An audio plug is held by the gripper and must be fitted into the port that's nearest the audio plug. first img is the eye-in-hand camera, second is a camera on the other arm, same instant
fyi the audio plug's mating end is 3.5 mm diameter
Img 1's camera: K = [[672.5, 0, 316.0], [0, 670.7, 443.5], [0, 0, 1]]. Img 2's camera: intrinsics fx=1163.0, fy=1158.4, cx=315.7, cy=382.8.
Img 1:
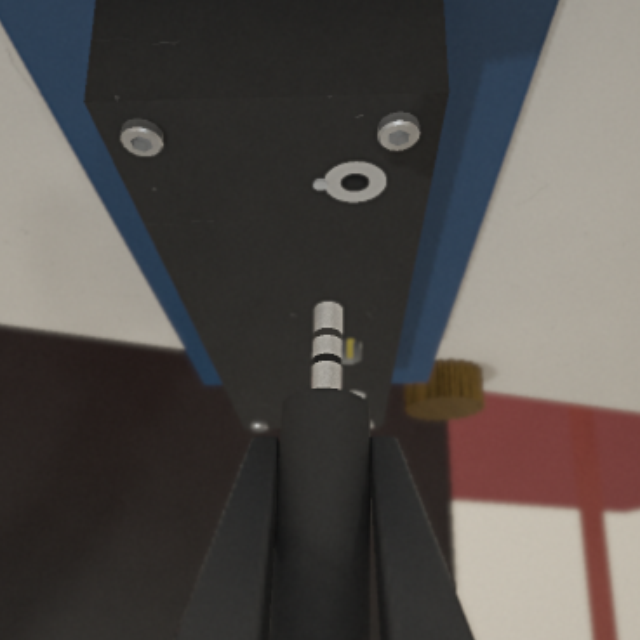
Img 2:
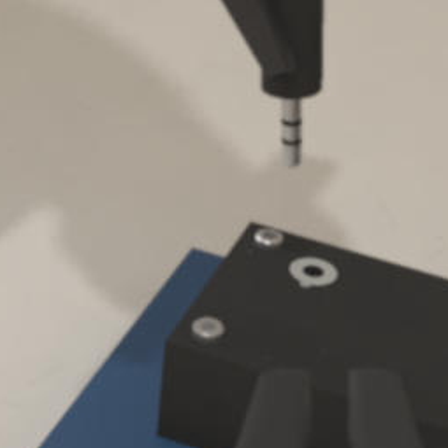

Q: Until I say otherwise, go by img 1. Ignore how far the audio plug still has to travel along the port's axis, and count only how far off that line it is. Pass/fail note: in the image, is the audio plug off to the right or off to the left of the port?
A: Off to the left

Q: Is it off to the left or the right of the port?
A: left

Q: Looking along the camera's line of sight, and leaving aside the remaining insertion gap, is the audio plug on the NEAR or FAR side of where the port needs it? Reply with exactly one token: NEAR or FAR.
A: NEAR

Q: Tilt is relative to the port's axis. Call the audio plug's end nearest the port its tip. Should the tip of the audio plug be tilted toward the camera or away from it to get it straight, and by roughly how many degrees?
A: Toward the camera, 8°

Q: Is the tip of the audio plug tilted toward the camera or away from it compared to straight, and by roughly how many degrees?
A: Away from the camera, 8°

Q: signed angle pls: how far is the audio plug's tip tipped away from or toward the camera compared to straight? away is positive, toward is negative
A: +8°
